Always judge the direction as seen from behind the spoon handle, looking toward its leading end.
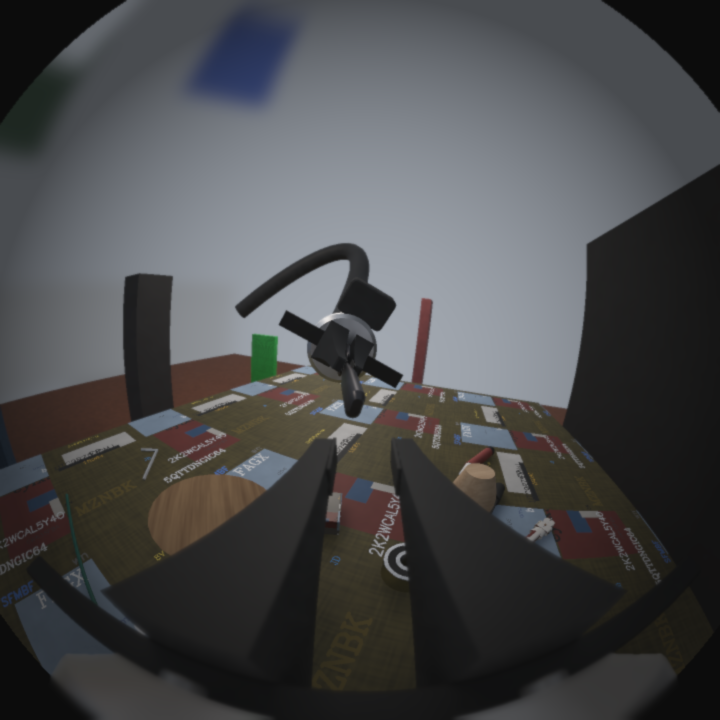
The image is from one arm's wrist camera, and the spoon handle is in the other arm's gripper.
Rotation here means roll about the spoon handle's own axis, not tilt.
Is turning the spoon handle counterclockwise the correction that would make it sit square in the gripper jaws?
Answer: yes

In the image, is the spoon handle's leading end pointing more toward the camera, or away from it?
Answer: toward

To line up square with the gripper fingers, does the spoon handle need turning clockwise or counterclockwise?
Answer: counterclockwise
